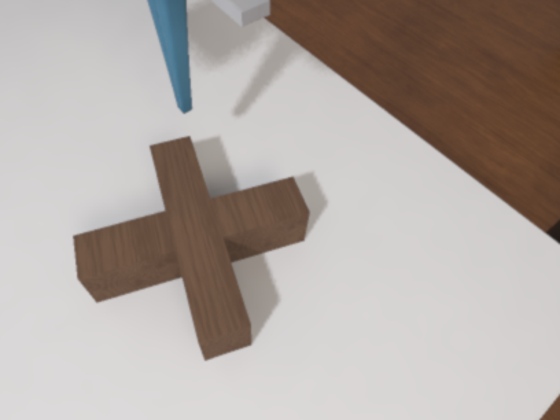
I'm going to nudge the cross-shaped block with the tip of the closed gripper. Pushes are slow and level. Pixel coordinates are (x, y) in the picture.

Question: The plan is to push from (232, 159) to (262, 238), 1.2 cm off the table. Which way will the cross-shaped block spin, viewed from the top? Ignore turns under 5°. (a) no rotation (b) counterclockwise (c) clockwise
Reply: c
